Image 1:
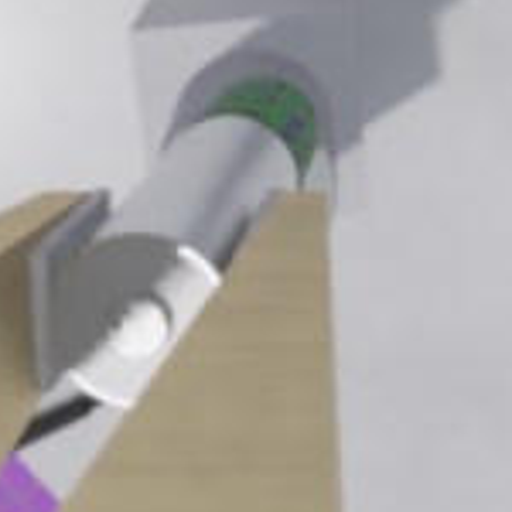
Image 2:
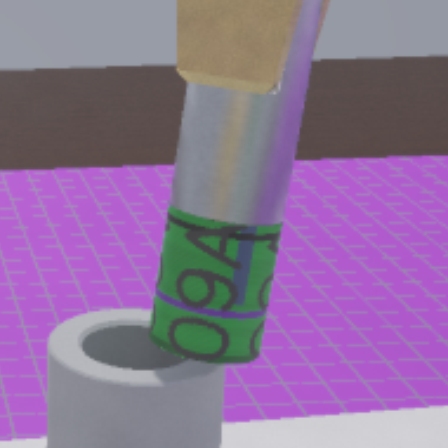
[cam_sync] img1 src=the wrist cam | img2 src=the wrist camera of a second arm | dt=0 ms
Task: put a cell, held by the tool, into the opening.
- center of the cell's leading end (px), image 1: (262, 132)

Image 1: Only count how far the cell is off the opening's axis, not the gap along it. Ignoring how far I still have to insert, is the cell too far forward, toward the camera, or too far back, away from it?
It's too far forward.

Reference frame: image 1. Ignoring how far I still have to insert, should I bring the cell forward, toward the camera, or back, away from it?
I should bring it back.
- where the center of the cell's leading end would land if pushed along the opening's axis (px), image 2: (202, 364)
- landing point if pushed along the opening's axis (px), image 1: (262, 124)
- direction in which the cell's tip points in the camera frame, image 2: [-0.11, 0.97, 0.20]
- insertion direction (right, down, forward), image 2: [0.02, 0.96, 0.29]
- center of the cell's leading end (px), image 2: (203, 345)

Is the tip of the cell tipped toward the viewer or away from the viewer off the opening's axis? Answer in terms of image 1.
away

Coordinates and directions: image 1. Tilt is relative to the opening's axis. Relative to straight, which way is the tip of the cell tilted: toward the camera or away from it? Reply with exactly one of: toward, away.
away
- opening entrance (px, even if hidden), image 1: (244, 197)
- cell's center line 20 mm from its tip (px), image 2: (222, 230)
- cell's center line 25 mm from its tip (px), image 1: (227, 185)
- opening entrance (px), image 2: (135, 343)
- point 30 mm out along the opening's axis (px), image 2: (141, 179)
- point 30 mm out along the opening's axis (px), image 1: (233, 288)
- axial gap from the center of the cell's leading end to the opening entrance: 3.4 mm

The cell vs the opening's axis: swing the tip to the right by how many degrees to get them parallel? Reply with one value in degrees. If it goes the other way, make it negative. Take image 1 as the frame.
-9

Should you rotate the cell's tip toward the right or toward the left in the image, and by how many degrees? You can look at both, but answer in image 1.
Toward the left, 9°

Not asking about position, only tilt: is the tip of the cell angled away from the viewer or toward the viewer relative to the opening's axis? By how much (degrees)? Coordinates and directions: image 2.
7° toward

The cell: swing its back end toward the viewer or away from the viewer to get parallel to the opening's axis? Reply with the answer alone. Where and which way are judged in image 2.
toward
